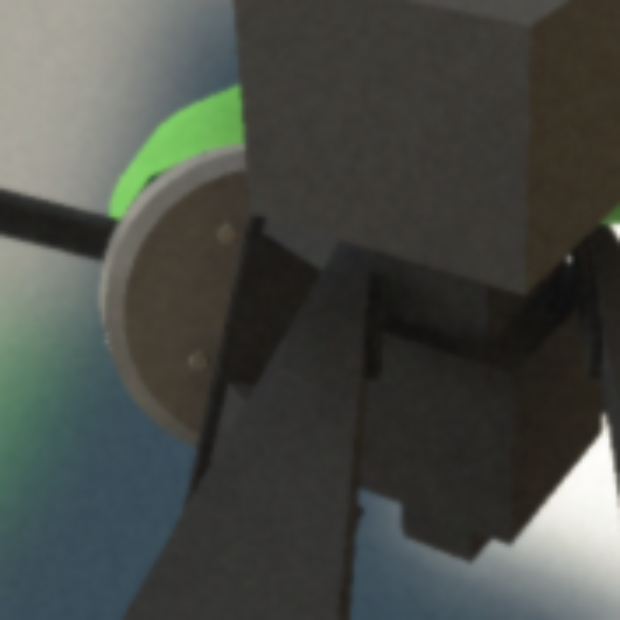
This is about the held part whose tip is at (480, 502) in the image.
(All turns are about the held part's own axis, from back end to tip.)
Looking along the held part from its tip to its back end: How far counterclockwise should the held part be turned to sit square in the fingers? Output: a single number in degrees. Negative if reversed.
-31
